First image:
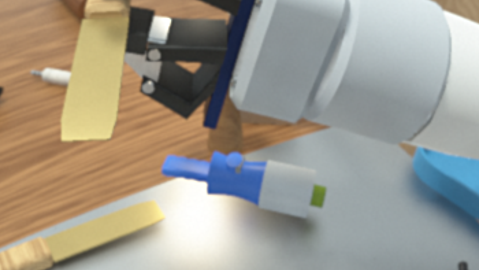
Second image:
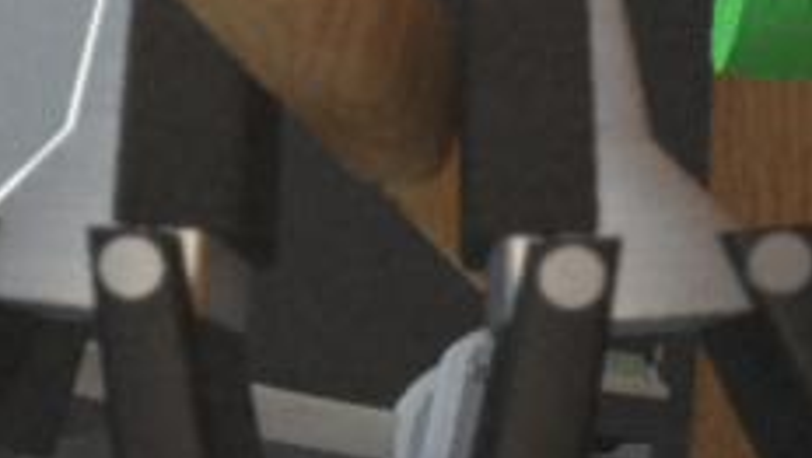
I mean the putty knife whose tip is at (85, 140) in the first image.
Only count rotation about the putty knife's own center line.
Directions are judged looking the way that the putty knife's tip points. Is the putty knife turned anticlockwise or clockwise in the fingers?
Clockwise
